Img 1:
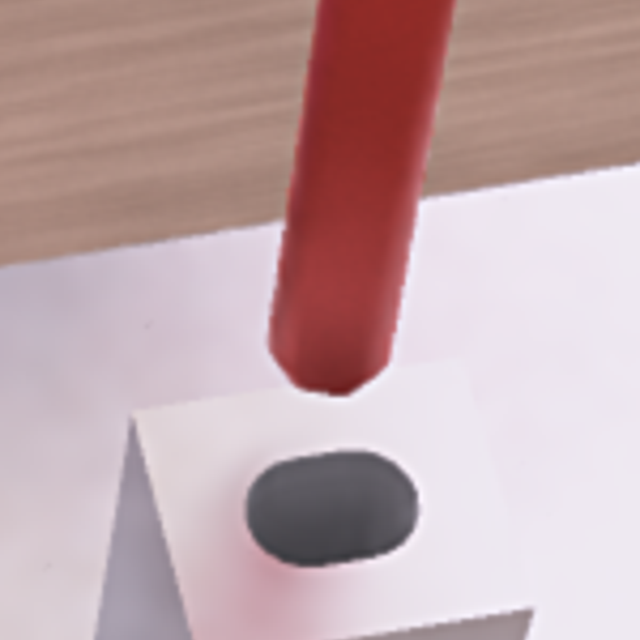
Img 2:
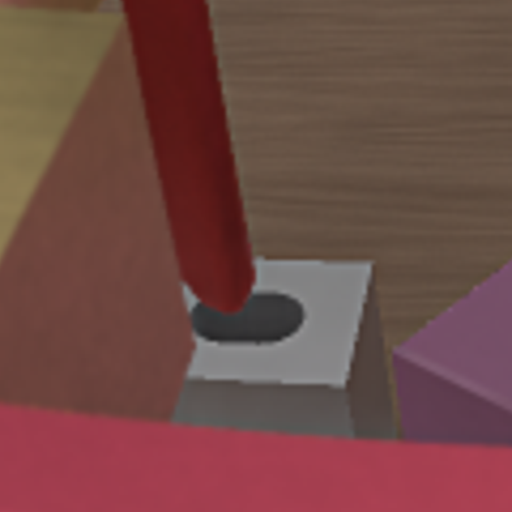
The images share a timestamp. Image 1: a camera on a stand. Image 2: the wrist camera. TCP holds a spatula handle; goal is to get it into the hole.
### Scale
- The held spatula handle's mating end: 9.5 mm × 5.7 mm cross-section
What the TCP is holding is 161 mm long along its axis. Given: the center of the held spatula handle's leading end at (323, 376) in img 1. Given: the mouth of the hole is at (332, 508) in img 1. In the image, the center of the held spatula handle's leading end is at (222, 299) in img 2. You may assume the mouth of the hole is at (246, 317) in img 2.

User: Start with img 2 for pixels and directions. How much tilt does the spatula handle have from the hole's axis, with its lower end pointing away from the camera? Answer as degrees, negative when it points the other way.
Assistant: 4
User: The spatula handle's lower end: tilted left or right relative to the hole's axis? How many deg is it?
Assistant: 1 deg right
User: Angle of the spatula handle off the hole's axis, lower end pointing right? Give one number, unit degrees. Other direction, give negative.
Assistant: 1
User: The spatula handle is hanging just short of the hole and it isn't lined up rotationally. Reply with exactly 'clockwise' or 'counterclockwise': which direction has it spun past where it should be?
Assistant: clockwise
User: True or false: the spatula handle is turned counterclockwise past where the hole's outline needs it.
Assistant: False
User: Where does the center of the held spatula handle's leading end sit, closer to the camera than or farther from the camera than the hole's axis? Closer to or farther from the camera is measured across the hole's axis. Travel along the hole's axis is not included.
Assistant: closer
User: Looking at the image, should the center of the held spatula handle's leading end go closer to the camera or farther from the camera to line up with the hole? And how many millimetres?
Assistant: 6.7 mm farther
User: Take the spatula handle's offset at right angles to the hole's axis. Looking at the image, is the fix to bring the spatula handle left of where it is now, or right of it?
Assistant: The fix is to bring it right.
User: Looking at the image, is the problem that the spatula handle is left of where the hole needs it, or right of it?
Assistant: It's left of it.
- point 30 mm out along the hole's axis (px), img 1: (379, 307)
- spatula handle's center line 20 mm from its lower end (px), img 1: (349, 223)
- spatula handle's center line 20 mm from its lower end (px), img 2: (192, 158)
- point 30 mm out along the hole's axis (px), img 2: (209, 100)
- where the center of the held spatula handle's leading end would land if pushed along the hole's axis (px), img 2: (232, 356)
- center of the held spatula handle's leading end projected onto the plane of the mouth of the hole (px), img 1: (311, 429)
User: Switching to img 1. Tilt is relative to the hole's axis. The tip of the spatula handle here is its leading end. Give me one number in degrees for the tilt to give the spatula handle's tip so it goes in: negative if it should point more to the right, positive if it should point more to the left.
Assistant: +2°
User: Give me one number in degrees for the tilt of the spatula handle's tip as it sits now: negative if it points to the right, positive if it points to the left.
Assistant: -2°
